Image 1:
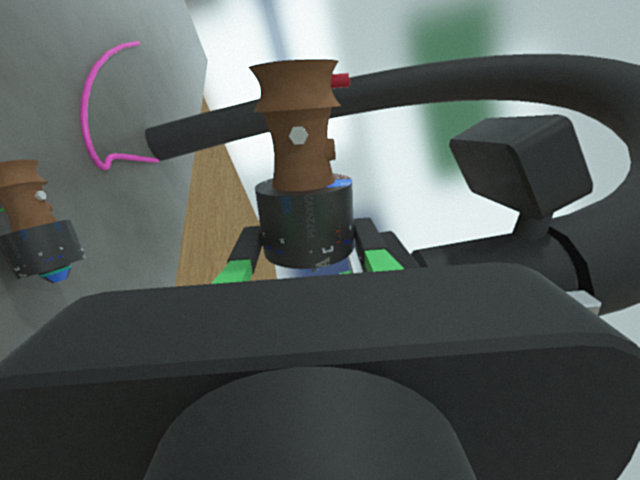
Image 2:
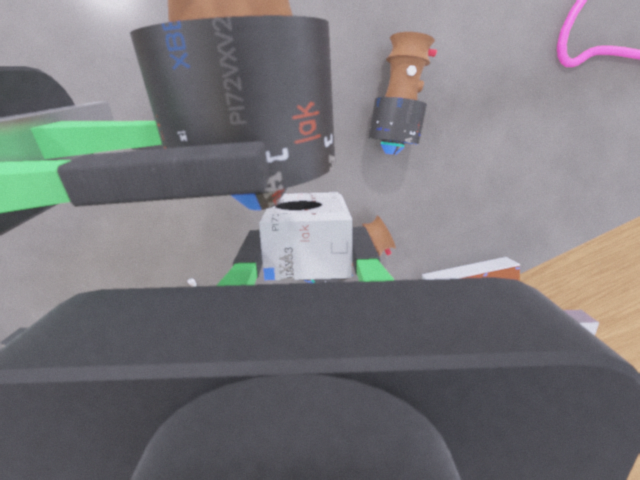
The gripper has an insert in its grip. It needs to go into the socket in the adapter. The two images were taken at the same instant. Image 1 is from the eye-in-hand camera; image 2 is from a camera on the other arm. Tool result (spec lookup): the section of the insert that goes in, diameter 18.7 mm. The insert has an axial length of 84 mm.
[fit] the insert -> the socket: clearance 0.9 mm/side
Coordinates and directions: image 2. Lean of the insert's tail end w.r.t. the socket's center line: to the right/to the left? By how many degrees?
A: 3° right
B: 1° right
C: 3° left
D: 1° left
C
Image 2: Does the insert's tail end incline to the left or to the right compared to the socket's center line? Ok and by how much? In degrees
3° left
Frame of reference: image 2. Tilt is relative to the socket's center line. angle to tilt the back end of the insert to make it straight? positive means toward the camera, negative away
-9°
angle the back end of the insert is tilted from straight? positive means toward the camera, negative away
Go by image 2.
+9°
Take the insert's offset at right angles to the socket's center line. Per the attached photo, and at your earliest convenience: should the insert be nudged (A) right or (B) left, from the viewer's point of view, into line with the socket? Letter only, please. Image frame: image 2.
A
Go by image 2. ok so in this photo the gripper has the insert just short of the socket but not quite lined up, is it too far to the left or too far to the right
too far to the left
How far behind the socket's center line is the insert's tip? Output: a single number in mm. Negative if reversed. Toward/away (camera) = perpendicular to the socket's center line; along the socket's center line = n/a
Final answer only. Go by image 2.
-49.8
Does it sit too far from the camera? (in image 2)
No.
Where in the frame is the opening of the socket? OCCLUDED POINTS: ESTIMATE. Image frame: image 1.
(218, 304)
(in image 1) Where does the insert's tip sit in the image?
(310, 267)
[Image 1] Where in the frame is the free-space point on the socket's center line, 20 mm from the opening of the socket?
(205, 269)
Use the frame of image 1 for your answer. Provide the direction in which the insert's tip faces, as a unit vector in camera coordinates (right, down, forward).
[0.07, 0.92, 0.38]
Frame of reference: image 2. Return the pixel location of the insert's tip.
(262, 204)
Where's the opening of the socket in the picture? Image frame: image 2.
(299, 205)
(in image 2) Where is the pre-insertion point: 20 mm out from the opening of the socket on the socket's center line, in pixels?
(296, 157)
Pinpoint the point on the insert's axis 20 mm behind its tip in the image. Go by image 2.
(249, 127)
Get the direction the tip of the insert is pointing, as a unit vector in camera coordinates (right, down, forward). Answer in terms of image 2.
[0.07, 0.88, 0.46]
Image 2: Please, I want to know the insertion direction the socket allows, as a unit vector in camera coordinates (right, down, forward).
[0.03, 0.95, 0.31]
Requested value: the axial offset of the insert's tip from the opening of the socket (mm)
12.1
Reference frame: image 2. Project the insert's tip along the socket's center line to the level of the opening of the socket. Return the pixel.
(265, 246)
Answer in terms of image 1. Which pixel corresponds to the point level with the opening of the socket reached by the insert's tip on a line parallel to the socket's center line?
(316, 290)
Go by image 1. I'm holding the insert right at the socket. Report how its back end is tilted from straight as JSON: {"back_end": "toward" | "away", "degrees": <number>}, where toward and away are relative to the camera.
{"back_end": "toward", "degrees": 5}
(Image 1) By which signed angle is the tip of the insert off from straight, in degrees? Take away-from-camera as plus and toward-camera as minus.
+5°
